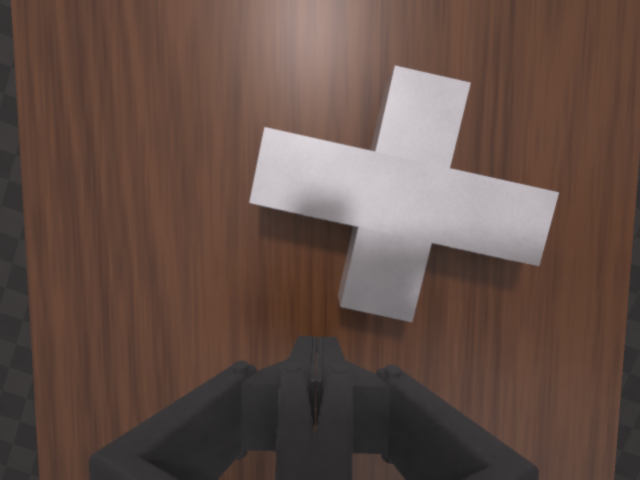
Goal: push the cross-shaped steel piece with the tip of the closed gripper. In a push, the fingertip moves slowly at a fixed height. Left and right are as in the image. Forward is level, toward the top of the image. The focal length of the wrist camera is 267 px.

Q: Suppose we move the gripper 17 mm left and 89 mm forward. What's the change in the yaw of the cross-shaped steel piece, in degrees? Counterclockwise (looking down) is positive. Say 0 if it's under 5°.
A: -41

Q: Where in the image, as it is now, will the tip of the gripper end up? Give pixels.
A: (271, 129)

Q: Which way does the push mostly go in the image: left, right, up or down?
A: up

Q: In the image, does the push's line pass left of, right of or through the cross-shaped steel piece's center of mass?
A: Left of it

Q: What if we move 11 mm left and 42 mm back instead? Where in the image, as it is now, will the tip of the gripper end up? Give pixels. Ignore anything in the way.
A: (290, 461)
